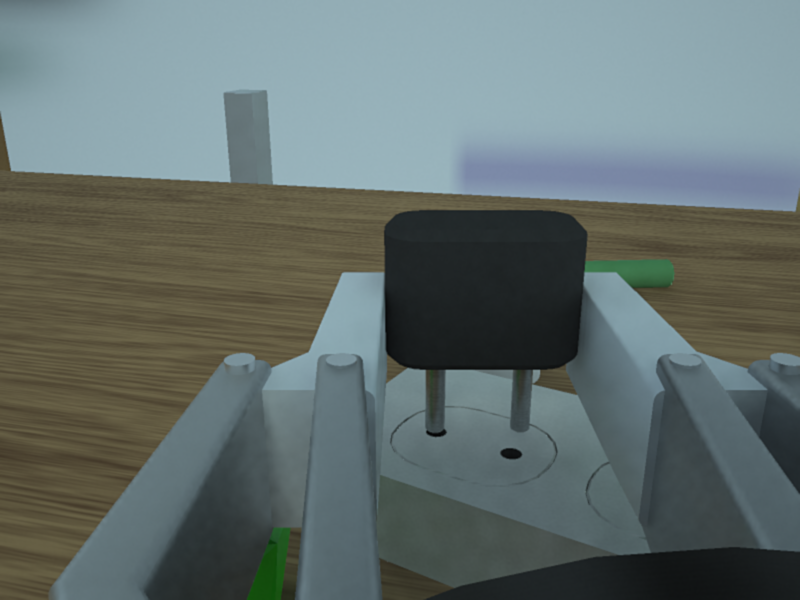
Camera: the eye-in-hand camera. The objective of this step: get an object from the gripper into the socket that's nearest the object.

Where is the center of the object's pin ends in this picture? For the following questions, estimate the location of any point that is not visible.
(477, 428)

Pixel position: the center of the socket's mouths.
(472, 442)

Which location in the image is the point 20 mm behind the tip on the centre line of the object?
(480, 346)

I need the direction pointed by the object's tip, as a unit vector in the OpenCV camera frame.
[0.00, 0.94, 0.34]

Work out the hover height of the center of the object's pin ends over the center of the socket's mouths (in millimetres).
5

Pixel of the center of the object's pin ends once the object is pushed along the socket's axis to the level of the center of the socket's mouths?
(476, 448)

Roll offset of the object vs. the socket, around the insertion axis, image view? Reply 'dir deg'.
ccw 30

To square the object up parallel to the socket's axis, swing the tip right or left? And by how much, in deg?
0 deg

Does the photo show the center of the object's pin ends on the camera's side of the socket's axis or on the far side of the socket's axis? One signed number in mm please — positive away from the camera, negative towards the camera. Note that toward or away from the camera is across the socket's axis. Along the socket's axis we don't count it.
-2

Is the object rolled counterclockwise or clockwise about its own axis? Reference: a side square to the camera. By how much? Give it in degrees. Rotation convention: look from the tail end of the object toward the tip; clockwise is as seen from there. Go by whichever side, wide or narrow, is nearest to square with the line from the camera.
6 deg counterclockwise
